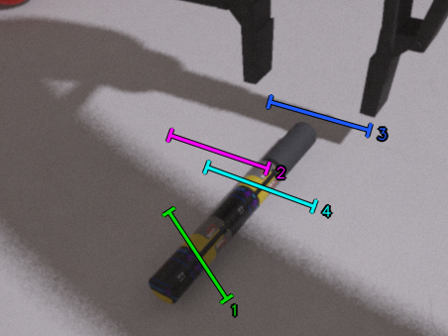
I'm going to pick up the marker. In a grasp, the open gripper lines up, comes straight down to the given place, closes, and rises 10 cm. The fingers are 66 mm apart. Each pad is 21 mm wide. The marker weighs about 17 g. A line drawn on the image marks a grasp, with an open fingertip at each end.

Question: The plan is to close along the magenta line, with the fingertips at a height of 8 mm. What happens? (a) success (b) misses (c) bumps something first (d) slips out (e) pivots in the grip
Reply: c
